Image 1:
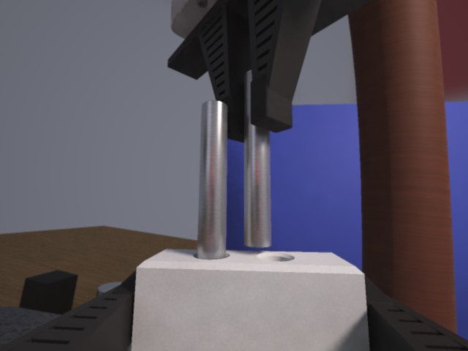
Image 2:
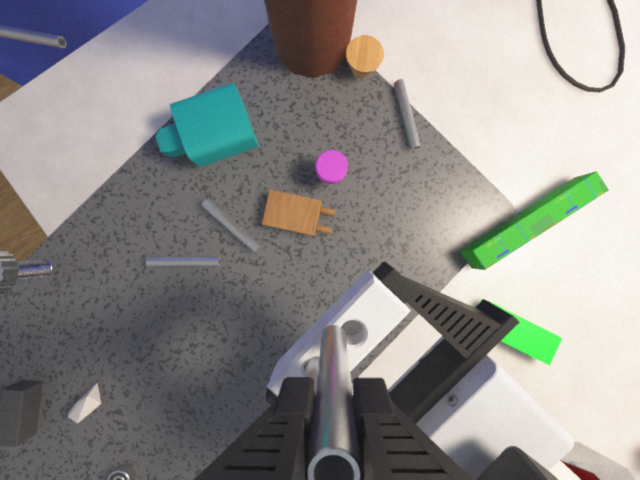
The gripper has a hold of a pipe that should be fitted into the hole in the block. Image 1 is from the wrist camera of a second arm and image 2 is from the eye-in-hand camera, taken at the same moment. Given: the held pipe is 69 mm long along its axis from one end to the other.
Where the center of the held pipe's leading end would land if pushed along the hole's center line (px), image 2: x=333, y=334
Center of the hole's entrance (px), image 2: x=352, y=333
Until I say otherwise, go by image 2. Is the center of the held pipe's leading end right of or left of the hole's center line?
Left
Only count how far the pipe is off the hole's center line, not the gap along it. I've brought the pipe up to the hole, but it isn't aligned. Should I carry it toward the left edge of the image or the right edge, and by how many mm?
The right edge, 8 mm
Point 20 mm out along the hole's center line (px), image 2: x=356, y=353
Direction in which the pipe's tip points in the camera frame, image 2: [0.05, -0.04, 1.00]
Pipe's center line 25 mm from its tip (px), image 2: x=333, y=364
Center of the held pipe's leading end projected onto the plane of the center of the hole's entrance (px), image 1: x=257, y=252
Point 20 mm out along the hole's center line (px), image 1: x=274, y=198
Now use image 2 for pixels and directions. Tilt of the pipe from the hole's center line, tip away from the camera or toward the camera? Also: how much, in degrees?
0°
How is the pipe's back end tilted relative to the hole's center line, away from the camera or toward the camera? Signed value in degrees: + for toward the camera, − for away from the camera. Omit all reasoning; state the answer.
0
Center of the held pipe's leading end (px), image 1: x=257, y=244
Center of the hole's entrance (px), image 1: x=275, y=256
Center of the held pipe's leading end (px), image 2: x=333, y=337
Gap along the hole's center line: 3 mm
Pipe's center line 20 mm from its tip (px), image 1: x=257, y=191
